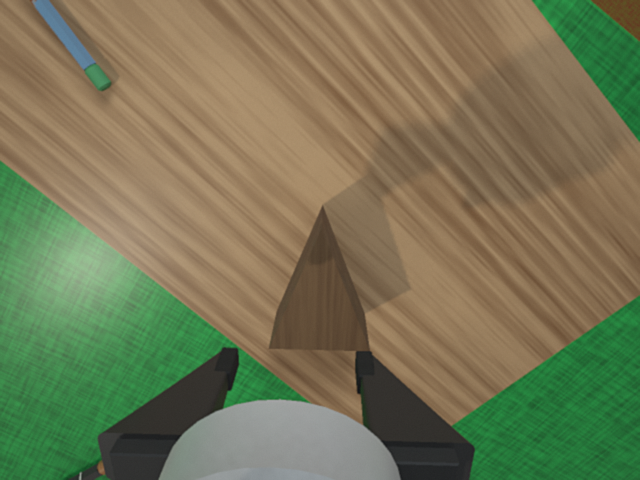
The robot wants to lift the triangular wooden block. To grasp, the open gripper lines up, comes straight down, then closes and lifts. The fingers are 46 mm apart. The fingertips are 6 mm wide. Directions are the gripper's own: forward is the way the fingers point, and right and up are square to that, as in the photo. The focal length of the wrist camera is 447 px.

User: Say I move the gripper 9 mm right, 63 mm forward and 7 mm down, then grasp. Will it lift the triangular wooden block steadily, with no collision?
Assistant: Yes

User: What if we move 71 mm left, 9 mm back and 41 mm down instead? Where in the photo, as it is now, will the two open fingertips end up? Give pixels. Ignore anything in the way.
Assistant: (70, 445) and (180, 449)

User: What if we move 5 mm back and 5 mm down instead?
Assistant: (237, 375) and (355, 378)

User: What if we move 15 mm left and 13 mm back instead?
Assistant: (190, 376) and (315, 379)
